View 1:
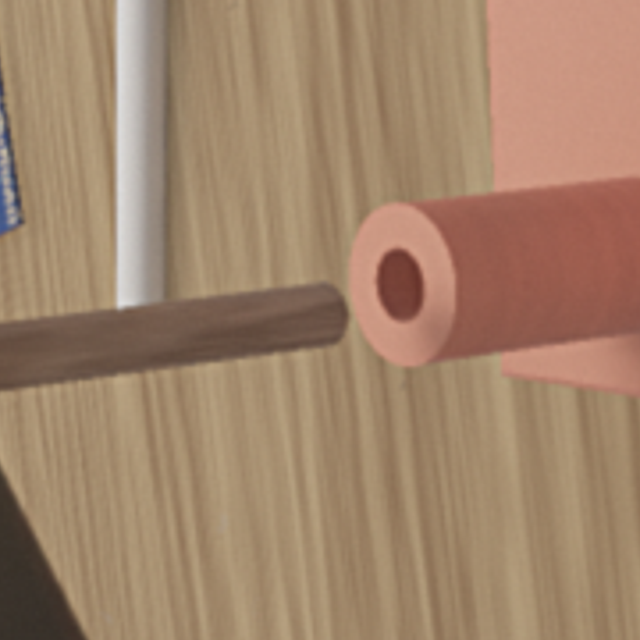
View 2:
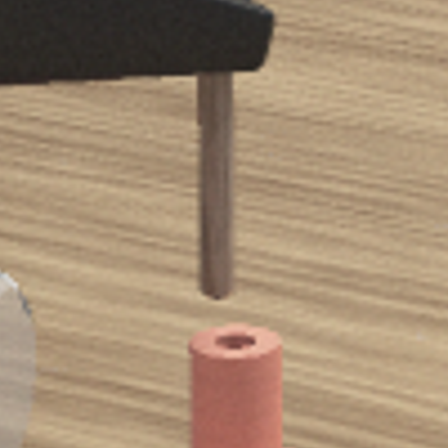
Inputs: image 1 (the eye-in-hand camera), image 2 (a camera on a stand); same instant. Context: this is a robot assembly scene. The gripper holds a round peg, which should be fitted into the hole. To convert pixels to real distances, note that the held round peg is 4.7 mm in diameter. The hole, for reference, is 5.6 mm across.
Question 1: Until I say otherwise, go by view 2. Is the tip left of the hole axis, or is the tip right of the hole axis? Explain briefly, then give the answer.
Tip at (218,295), hole at (235,341)
Gap along the axis ≈ 6.7 mm
Pushed straight in, it lands at (218,343)
Its miss has a component of 16.4 px left
Scale that way ≈ 7.64 px/mm
Offset = 16.4 / 7.64 = 2.1 mm
Answer: left
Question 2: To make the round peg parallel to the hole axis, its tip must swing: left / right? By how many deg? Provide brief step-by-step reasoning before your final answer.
Tip at (218,295)
20 mm back along its center line: (216,148)
If it were straight, that would be at (216,148)
The difference has a component of 0.3 px right
At about 7.72 px/mm, that's 0.3 / 7.72 = 0.0 mm
Its rear end leans asin(0.0 / 20) = 0° that way
Answer: 0°
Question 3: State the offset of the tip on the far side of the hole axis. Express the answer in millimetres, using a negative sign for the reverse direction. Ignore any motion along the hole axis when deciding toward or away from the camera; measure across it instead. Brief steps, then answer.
View 2: tip at (218,295), hole at (235,341)
View 1: tip at (336,312), hole at (399,285)
Let g be the gap along the axis, d the offset away from view 2's camera, and s the offset to the right in view 2
s ≈ -2.1 mm
In view 2 it looks 6.0 mm out along the axis: 0.94 g + 0.35 d = 6.0
In view 1 it looks 1.4 mm across the axis (down is positive): 0.55 d - 0.84 s = 1.4
Solving: g = 6.6 mm, d = -0.7 mm
Answer: -0.7
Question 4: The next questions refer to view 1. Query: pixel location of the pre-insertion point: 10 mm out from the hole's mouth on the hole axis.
(277,301)
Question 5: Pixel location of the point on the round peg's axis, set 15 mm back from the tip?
(142,338)
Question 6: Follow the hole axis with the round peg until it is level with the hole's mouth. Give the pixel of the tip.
(418,301)
